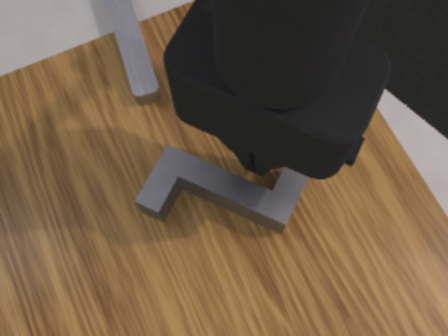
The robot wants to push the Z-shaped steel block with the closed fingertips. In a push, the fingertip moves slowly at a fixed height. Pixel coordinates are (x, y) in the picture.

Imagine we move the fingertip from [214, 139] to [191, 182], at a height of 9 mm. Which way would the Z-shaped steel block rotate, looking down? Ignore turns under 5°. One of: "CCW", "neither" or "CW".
CCW
